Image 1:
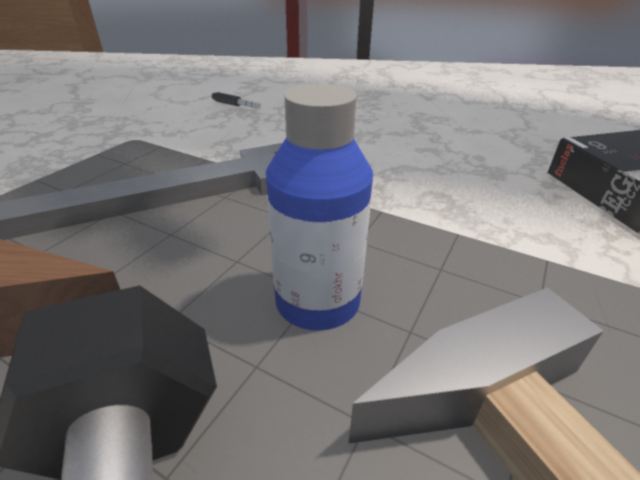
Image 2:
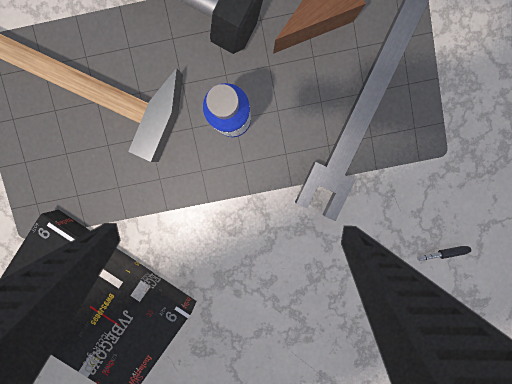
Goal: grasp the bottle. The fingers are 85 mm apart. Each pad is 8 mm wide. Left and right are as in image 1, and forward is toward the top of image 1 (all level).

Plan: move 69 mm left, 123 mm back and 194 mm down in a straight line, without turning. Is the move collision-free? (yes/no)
yes
